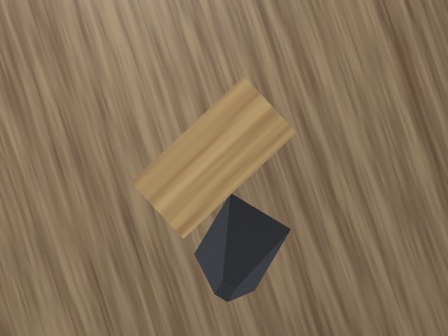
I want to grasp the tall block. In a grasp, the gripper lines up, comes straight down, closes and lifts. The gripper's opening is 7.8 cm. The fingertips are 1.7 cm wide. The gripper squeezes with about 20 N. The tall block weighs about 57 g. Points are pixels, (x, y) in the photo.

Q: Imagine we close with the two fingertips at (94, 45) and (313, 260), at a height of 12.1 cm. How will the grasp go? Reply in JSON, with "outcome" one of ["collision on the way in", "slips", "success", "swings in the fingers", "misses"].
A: {"outcome": "misses"}
